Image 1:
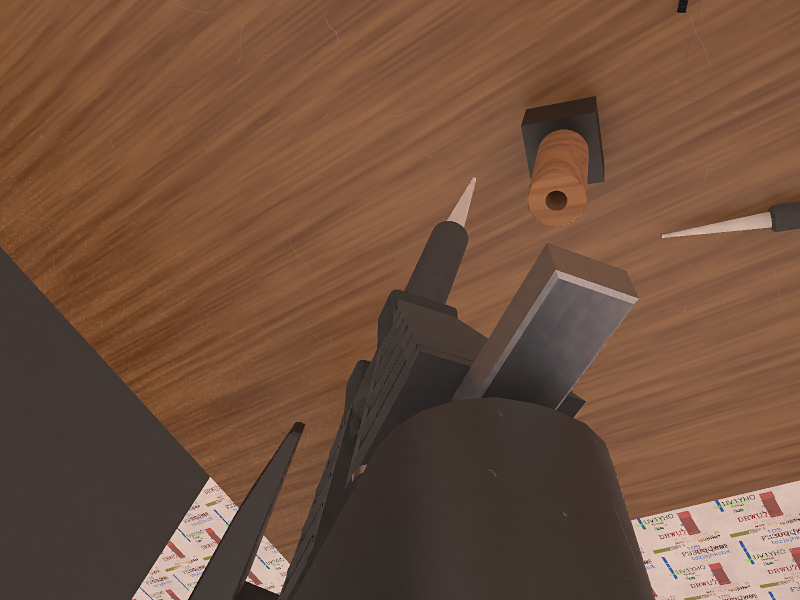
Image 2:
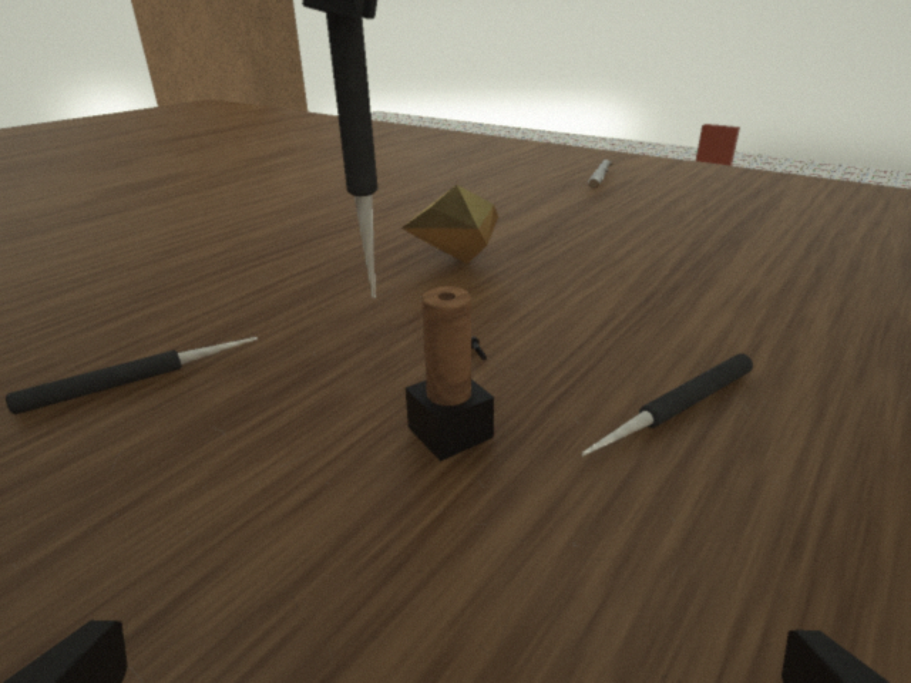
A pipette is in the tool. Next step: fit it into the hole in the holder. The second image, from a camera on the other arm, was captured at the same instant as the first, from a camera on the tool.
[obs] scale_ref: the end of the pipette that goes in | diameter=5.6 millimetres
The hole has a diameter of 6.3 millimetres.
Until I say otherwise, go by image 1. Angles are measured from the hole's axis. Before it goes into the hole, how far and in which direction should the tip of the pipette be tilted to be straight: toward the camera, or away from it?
1.9° away from the camera
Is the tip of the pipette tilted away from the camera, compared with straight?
No
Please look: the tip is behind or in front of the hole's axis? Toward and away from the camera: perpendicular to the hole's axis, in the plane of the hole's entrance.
In front
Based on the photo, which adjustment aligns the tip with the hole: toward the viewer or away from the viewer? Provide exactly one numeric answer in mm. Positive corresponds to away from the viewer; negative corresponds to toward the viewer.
1.0
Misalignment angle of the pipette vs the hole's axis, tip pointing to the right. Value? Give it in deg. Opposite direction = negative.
0.5
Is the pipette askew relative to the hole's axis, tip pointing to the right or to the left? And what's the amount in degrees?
0.5 degrees right
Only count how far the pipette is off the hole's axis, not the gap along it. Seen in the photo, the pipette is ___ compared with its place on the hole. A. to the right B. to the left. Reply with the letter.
B
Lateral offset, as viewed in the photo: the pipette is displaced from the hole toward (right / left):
Left
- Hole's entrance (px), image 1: (556, 200)
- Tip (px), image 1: (474, 179)
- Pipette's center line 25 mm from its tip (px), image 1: (458, 216)
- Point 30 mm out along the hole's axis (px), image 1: (549, 246)
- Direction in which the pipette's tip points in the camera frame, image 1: [0.25, -0.54, 0.80]
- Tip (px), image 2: (373, 297)
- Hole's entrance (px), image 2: (446, 296)
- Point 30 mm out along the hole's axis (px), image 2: (444, 210)
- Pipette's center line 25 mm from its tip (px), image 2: (366, 226)
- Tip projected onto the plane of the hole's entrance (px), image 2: (374, 301)
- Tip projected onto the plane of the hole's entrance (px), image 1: (475, 177)
